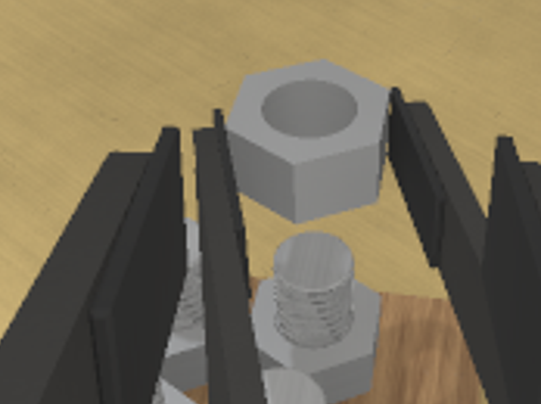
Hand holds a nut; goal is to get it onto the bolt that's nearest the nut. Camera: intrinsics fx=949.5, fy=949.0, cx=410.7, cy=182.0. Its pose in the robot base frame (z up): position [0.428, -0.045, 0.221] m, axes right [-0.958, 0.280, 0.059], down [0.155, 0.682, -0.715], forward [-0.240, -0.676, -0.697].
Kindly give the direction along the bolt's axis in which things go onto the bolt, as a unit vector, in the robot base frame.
[0.00, 0.00, -1.00]

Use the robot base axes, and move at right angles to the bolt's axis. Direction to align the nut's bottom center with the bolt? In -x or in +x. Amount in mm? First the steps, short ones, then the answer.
Move right ≈ 0.0 mm, along [-0.98, 0.19, 0.00]
Move away from the camera ≈ -5.0 mm, along [-0.19, -0.98, 0.00]
x: 0.0 × -0.98 + -5.0 × -0.19 = 1.0 mm
So: +x, 1.0 mm

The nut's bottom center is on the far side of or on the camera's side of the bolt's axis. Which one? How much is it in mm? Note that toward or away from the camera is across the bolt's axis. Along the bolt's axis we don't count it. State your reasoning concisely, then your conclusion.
Bottom at (311, 168), bolt at (313, 259)
Gap along the axis ≈ 25.2 mm
Pushed straight on, it lands at (313, 243)
Its miss has a component of 15.7 px away from the camera
Scale that way ≈ 3.12 px/mm
Offset = 15.7 / 3.12 = 5.0 mm
So: far side, 5.0 mm

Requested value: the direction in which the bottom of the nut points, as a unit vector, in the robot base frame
[0.00, 0.04, -1.00]

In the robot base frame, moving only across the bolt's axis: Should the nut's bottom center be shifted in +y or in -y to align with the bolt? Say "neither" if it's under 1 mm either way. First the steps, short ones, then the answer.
Move right ≈ 0.0 mm, along [-0.98, 0.19, 0.00]
Move away from the camera ≈ -5.0 mm, along [-0.19, -0.98, 0.00]
y: 0.0 × 0.19 + -5.0 × -0.98 = 4.9 mm
So: +y

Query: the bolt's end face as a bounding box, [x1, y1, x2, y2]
[275, 231, 351, 288]

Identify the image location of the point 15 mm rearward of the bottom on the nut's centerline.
(310, 115)

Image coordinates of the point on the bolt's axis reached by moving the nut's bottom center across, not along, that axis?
(311, 184)
